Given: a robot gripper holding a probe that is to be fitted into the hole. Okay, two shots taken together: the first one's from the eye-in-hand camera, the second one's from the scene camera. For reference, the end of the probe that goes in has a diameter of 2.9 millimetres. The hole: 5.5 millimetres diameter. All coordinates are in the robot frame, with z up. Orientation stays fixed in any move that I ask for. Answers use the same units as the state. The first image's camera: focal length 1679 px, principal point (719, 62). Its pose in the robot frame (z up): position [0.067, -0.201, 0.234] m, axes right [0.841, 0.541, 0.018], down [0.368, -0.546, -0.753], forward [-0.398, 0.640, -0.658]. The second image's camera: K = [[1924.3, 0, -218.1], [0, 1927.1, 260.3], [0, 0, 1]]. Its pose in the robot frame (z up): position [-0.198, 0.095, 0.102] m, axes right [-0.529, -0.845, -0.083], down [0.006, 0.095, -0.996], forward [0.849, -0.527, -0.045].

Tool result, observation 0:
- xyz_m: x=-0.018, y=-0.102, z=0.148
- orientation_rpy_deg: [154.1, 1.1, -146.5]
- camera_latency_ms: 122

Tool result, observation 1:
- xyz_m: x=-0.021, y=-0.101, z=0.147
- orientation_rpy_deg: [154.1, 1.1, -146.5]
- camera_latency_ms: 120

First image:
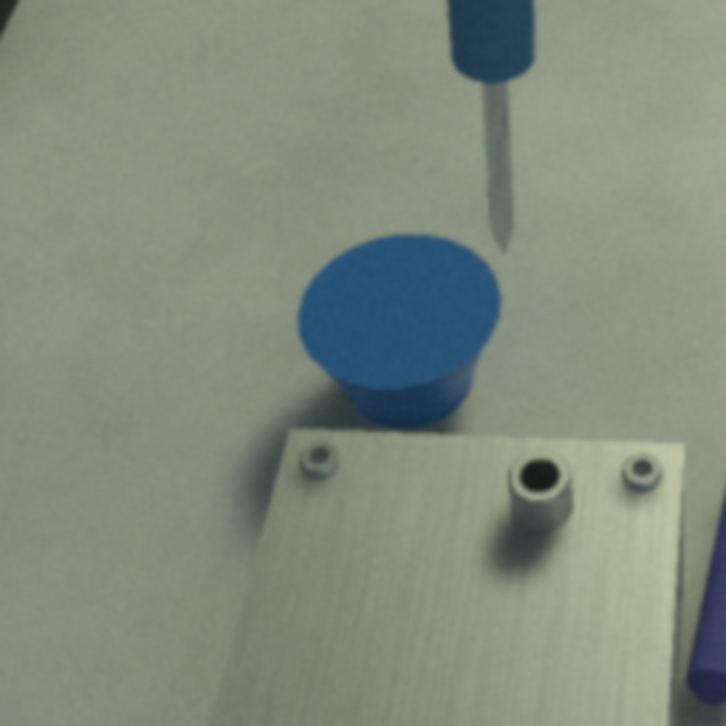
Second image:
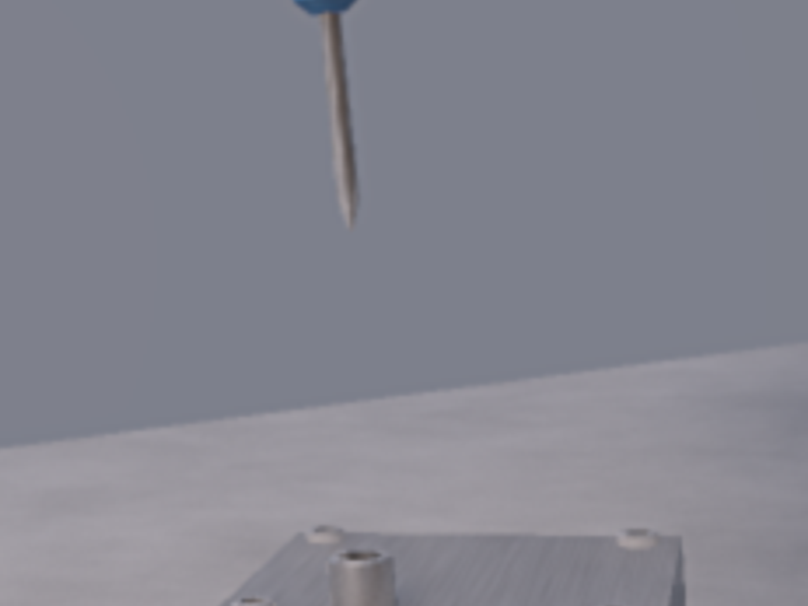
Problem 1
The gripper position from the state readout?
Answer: x=-0.021, y=-0.101, z=0.147
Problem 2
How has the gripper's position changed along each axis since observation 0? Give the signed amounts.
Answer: x=-0.003, y=0.001, z=-0.001
